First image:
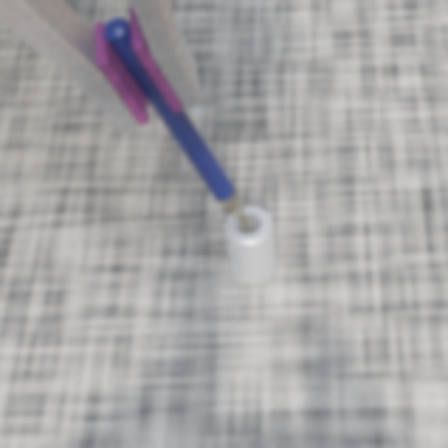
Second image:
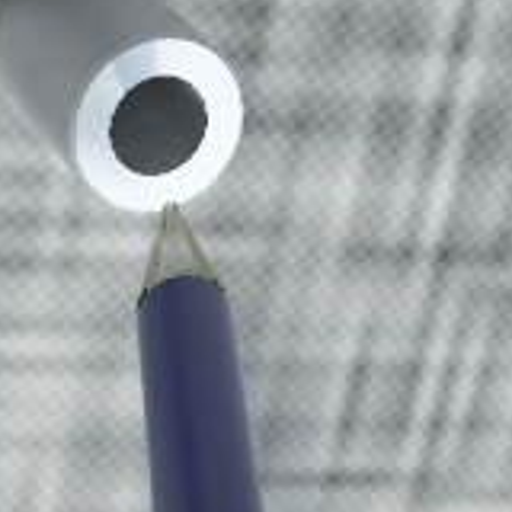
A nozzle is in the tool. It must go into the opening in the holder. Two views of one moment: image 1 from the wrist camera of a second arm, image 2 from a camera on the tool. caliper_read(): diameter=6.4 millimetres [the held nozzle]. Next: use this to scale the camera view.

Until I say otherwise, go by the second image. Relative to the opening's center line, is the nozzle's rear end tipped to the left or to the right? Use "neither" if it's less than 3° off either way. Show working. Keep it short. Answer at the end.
Tip at [170, 209]
30 mm back along its center line: [194, 405]
If it were straight, that would be at [335, 387]
The difference has a component of 134.0 px to the left
At about 14.8 px/mm, that's 134.0 / 14.8 = 9.1 mm
Its rear end leans asin(9.1 / 30) = 18° that way, so its tip points to the right
Final answer: Left
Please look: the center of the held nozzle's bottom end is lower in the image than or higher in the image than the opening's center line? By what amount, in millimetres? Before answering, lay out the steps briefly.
Tip at [170, 209], opening at [158, 126]
Gap along the axis ≈ 3.5 mm
Pushed straight in, it lands at [154, 191]
Its miss has a component of 64.8 px toward the bottom of the picture
Scale that way ≈ 12.76 px/mm
Offset = 64.8 / 12.76 = 5.1 mm
Final answer: 5.1 mm lower
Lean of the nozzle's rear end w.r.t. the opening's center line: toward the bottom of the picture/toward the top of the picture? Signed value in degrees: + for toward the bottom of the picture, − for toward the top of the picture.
1
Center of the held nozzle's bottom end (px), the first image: [249, 229]
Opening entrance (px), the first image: [248, 224]
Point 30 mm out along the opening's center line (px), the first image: [239, 149]
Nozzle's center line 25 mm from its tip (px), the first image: [213, 175]
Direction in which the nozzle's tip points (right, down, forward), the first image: [0.33, 0.52, 0.78]
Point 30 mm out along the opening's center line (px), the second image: [322, 291]
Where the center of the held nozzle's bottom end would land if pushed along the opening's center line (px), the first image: [250, 237]
